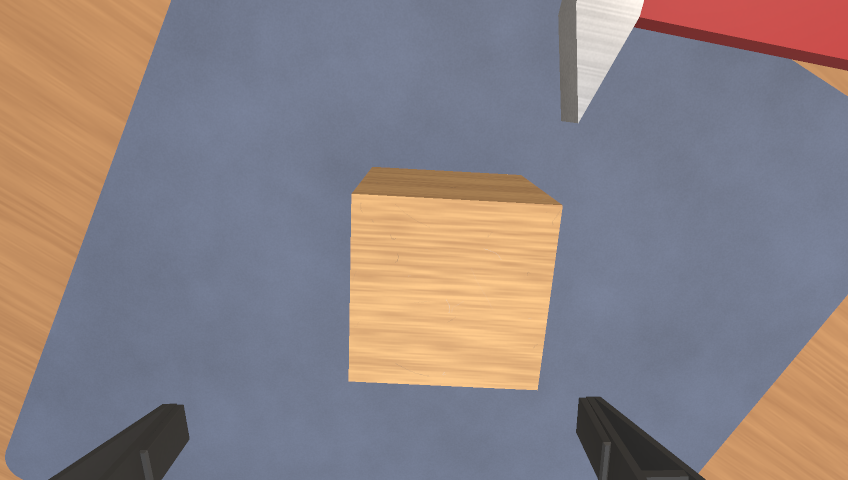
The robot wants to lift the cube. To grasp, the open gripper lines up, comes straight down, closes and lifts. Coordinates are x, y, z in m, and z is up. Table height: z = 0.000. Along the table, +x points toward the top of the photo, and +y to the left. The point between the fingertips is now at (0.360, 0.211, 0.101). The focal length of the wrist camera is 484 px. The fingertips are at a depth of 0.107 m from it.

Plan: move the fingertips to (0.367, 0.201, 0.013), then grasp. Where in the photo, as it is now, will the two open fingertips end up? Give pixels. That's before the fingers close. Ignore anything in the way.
(314, 262) and (533, 258)

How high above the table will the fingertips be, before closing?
0.013 m

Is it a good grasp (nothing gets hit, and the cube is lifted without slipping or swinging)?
Yes.
